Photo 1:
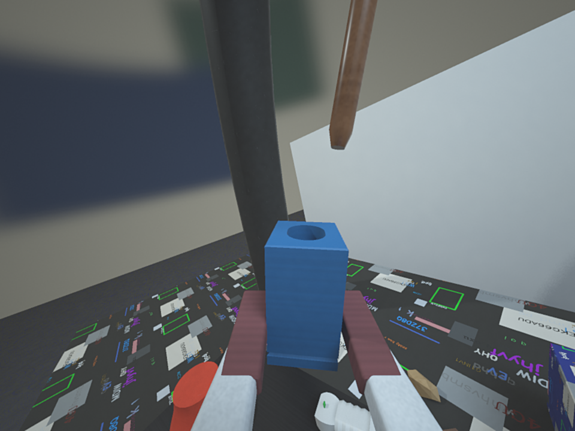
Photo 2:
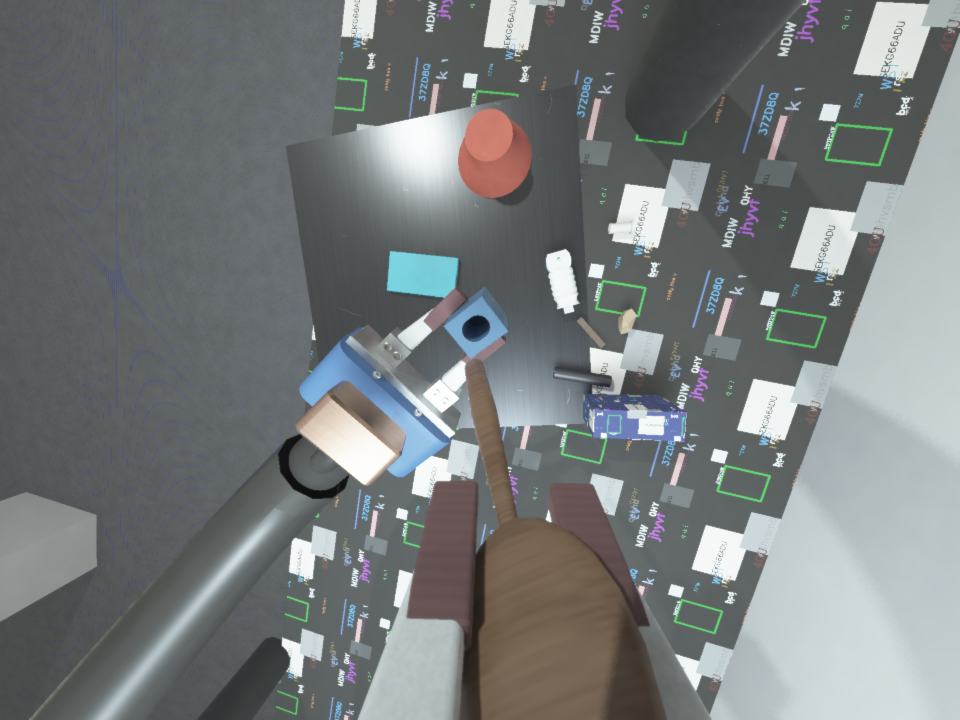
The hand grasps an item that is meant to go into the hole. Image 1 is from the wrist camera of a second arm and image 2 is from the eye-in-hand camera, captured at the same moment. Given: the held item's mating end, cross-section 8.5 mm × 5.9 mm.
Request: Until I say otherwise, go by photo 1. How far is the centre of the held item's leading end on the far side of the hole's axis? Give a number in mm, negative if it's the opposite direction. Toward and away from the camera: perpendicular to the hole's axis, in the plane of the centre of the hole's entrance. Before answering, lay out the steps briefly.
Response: Photo 1: leading end at (337, 147), hole at (306, 231)
Photo 2: leading end at (472, 363), hole at (476, 328)
Let g be the gap along the axis, d the offset away from photo 1's camera, and s the offset to the right in photo 1
s ≈ 7.8 mm
In photo 1 it looks 22.1 mm out along the axis: 0.95 g + 0.33 d - 0.02 s = 22.1
In photo 2 it looks 14.9 mm out along the axis: 0.25 g - 0.72 d + 0.65 s = 14.9
Solving: g = 25.1 mm, d = -4.9 mm
Final answer: -4.9

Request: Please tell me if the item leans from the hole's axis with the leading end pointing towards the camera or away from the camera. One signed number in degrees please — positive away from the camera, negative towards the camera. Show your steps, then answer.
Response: Leading end at (337, 147)
30 mm back along its center line: (361, 15)
If it were straight, that would be at (347, 5)
The difference has a component of 10.9 px away from the camera
At about 3.47 px/mm, that's 10.9 / 3.47 = 3.1 mm
Its tail end leans asin(3.1 / 30) = 6° that way, so its leading end points towards the camera
Final answer: -6

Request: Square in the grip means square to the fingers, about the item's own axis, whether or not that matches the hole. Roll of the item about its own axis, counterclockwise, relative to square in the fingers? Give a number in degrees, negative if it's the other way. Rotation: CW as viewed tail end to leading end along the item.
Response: 27

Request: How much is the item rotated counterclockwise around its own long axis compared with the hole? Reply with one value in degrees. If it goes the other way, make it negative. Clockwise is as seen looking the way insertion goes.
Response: -10

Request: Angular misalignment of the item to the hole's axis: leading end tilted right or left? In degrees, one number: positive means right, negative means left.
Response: -7

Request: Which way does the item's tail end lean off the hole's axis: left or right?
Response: Right
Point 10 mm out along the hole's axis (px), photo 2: (474, 333)
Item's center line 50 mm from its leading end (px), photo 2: (487, 426)
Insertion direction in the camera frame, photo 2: [0.05, -0.33, 0.94]
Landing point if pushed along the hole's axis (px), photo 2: (476, 346)
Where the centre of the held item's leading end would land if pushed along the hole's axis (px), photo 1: (331, 239)

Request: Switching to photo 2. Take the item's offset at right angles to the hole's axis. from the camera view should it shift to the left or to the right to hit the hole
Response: to the left

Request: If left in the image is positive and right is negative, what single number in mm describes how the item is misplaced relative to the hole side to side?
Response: -2.1 mm
